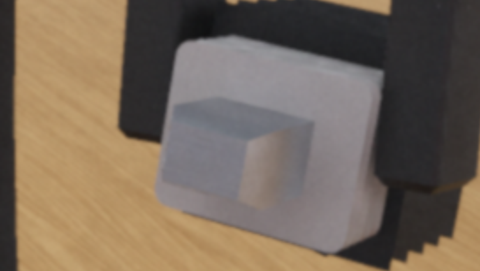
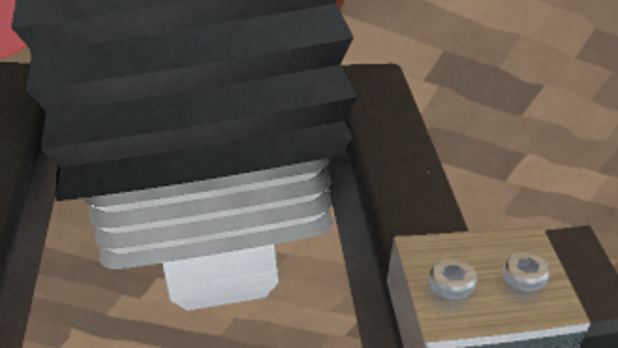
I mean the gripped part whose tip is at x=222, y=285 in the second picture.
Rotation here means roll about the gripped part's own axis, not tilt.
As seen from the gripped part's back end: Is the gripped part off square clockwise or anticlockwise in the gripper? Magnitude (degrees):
anticlockwise, 5.8 degrees
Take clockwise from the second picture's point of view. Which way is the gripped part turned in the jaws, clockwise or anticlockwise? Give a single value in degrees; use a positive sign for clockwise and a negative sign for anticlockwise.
-5.8
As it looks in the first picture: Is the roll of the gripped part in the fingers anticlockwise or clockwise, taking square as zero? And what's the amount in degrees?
clockwise, 5.8 degrees
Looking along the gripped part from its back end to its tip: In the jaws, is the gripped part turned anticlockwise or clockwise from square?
anticlockwise
